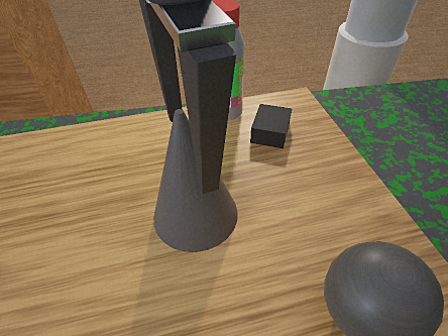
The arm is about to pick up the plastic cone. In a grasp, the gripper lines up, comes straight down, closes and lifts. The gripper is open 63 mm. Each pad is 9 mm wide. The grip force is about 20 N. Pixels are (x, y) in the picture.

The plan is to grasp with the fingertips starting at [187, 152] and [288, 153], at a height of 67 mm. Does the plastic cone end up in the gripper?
No.
